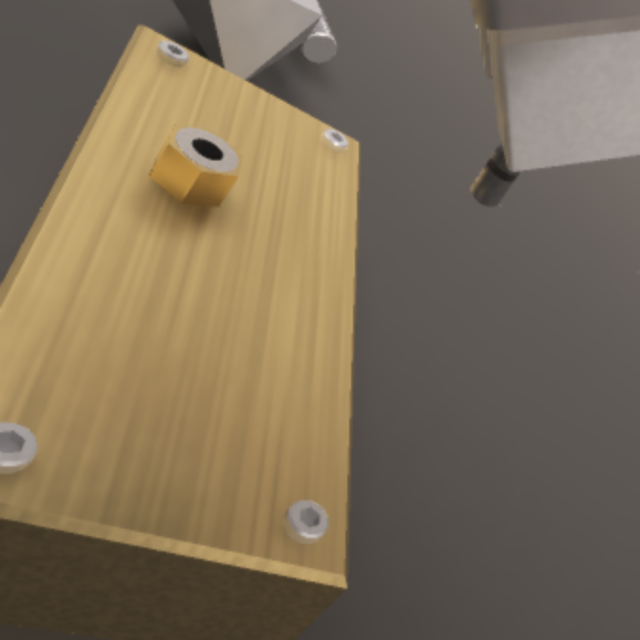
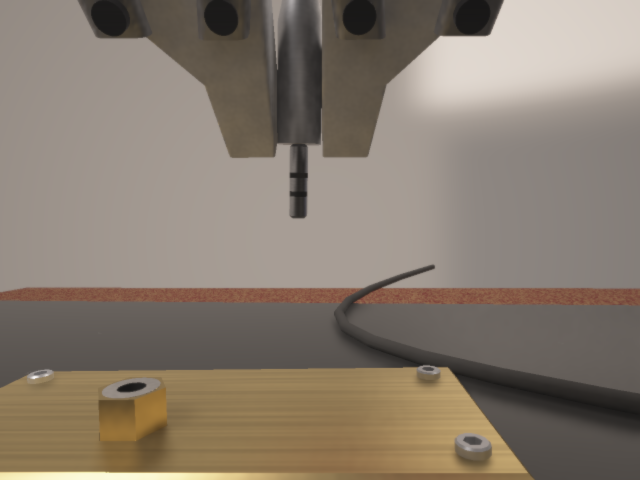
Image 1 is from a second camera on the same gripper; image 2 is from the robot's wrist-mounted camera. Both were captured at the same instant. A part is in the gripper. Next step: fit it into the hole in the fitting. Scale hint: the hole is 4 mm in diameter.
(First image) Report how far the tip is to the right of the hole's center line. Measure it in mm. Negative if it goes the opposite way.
28

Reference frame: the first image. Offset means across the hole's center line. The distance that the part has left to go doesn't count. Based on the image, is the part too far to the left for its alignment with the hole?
No

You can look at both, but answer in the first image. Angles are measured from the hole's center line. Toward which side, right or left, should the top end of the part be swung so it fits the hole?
right

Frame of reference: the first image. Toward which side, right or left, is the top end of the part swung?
left

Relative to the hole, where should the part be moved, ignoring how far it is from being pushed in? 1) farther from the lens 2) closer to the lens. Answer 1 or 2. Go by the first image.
1

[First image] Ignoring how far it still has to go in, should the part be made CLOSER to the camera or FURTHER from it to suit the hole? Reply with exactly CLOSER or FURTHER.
FURTHER
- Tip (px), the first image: x=482, y=198
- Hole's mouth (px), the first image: x=207, y=149
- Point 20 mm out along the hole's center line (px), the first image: x=284, y=27
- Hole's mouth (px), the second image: x=131, y=387
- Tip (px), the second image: x=298, y=218
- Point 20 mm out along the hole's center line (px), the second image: x=126, y=250
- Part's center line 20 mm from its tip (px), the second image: x=299, y=111
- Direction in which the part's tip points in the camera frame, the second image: [-0.02, 0.99, 0.16]
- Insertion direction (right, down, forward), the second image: [0.03, 1.00, 0.04]
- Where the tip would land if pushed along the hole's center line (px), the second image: x=301, y=342
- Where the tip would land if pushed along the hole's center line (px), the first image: x=365, y=337

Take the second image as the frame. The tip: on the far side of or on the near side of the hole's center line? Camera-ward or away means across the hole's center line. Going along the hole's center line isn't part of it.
Far side

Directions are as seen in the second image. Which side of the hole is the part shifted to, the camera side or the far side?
The far side, 16 mm.

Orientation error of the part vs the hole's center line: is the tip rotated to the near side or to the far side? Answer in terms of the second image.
Far side

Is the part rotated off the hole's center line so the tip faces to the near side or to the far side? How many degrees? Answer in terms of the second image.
Far side, 8°

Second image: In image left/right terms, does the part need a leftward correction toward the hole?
Yes
